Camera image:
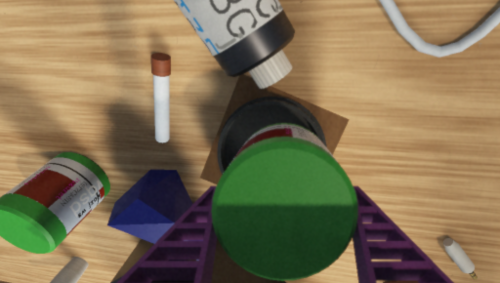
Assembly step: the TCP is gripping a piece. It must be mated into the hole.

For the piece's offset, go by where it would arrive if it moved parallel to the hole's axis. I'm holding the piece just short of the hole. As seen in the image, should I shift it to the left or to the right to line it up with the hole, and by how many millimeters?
To the left, 8.4 mm
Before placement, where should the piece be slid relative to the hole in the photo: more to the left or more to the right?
It should be slid more to the left.
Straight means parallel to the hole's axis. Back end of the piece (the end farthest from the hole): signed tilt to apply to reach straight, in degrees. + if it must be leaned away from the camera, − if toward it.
2°
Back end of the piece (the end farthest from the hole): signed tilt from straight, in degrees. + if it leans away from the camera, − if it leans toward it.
-2°
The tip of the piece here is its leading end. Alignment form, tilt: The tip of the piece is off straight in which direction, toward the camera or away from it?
The tip is off straight by 2° away from the camera.
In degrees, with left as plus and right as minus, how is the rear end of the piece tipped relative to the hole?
-2°
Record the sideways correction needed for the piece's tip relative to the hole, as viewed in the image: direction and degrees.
Right, 2°
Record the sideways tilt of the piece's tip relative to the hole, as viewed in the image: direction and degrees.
Left, 2°
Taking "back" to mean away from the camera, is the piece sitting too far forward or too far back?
too far back
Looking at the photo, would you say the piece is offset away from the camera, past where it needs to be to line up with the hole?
Yes
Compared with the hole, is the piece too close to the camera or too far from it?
Too far
